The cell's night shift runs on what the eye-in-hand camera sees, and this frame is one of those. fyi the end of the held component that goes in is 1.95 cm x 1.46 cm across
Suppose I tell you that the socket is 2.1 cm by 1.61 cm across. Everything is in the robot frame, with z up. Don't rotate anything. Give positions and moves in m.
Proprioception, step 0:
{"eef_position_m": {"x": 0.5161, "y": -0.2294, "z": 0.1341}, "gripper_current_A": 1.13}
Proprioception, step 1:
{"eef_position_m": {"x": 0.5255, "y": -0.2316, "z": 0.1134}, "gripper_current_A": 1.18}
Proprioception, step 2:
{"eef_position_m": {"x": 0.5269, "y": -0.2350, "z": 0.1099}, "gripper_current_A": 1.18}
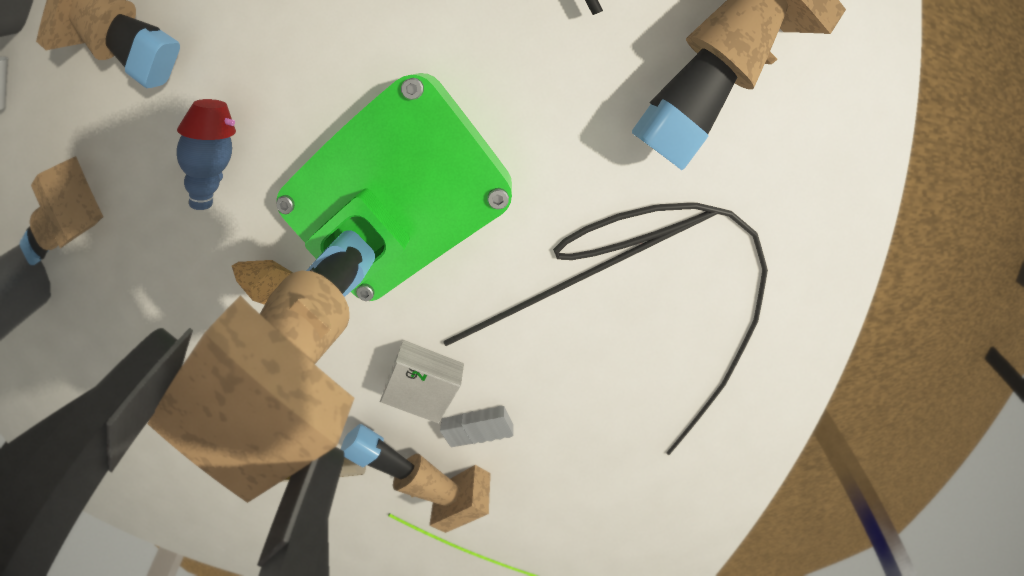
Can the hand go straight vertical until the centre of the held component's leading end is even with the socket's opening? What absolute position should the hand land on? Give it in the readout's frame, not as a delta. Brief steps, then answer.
Now at {"x": 0.5269, "y": -0.2350, "z": 0.1099}
Move by {"x": 0.0000, "y": 0.0000, "z": -0.0008}
x: 0.5269 + 0.0000 = 0.5269
y: -0.2350 + 0.0000 = -0.2350
z: 0.1099 - 0.0008 = 0.1091
=> {"x": 0.5269, "y": -0.2350, "z": 0.1091}
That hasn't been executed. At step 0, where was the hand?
{"x": 0.5161, "y": -0.2294, "z": 0.1341}
